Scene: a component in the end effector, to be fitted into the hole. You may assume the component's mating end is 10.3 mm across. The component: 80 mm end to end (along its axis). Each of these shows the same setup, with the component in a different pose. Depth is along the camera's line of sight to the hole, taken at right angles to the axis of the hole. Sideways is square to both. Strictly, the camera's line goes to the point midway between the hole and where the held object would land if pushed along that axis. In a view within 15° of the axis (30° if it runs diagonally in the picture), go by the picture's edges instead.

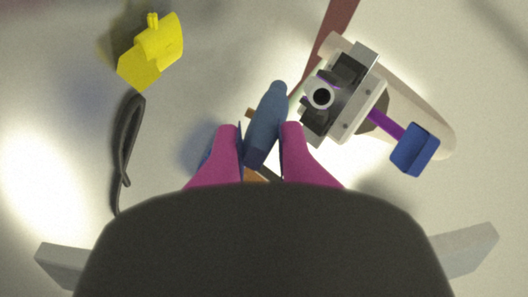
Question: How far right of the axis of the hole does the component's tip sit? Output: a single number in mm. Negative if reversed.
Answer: -19.9
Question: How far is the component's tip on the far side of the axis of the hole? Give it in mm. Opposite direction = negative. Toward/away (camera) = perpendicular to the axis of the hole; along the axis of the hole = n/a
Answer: -17.8
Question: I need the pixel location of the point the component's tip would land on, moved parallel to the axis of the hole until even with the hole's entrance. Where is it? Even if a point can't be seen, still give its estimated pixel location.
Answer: [278, 87]

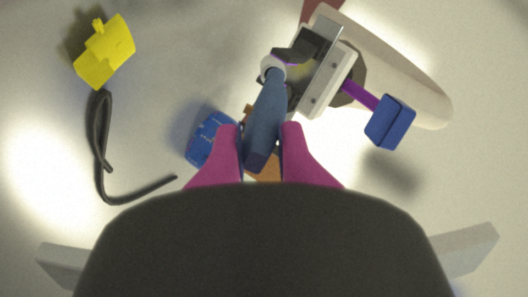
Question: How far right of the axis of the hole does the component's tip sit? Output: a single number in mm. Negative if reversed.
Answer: 1.4
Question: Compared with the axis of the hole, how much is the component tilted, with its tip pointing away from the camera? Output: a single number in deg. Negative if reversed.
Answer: -1
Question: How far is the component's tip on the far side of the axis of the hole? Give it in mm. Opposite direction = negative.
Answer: -2.1
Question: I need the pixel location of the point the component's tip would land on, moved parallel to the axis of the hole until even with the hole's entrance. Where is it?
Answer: [275, 71]

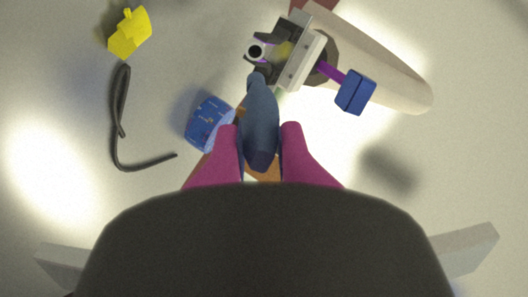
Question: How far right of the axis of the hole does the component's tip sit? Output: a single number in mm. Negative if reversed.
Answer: 0.2
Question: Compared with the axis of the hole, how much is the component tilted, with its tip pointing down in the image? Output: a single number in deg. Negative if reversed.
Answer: 0
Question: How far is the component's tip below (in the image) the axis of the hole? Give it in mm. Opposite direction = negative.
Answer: 2.3
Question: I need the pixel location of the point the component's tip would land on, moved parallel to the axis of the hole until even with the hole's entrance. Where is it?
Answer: [255, 54]

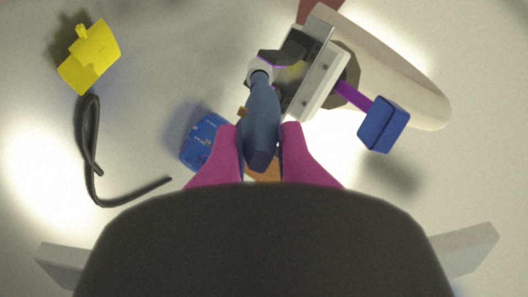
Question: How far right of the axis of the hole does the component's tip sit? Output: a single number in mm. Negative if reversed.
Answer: 0.0
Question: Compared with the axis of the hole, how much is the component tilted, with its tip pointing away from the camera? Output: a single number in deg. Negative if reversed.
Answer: 0
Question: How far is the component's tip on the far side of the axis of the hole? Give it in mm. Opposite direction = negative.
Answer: 0.0
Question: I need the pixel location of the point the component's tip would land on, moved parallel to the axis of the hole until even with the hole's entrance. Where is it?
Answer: [259, 78]

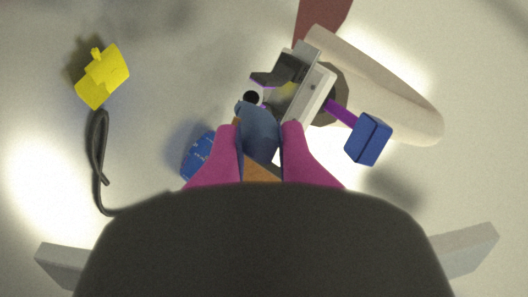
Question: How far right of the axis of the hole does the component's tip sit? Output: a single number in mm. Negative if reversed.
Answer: -4.3
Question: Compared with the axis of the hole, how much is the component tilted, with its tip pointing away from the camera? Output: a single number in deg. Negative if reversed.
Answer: 12
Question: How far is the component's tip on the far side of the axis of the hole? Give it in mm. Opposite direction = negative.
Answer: 0.8
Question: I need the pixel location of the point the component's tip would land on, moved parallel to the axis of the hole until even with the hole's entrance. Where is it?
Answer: [244, 98]

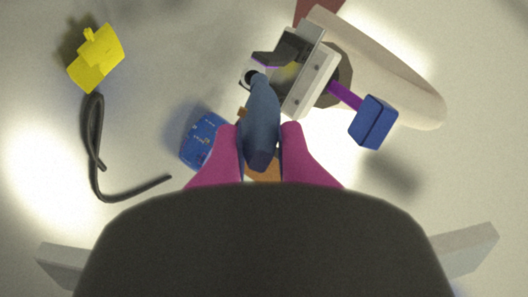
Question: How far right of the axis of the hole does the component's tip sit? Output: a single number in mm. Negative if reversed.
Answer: 4.0
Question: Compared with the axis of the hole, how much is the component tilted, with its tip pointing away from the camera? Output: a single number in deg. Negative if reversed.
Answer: 0
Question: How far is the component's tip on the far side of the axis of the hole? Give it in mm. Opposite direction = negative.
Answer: -3.1
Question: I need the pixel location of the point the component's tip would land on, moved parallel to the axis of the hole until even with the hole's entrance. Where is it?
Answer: [259, 73]

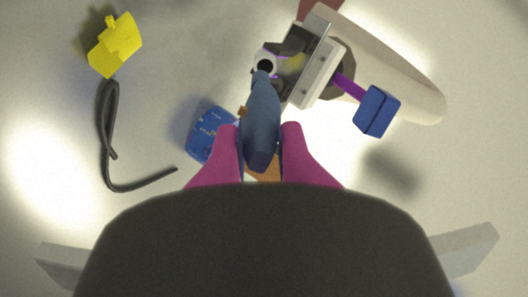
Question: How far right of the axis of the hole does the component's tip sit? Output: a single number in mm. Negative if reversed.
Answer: -3.0
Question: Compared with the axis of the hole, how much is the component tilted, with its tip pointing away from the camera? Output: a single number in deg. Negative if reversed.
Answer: -1
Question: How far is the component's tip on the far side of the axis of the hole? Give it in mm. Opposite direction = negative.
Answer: -0.8
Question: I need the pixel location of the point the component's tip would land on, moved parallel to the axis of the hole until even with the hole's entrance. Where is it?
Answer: [260, 65]

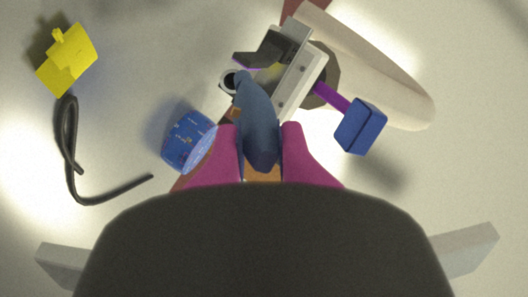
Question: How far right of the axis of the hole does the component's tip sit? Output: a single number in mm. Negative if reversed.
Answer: 5.3
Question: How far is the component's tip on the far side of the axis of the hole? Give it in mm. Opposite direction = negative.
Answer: -3.8
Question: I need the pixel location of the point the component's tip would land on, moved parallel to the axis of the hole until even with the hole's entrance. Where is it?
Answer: [242, 76]
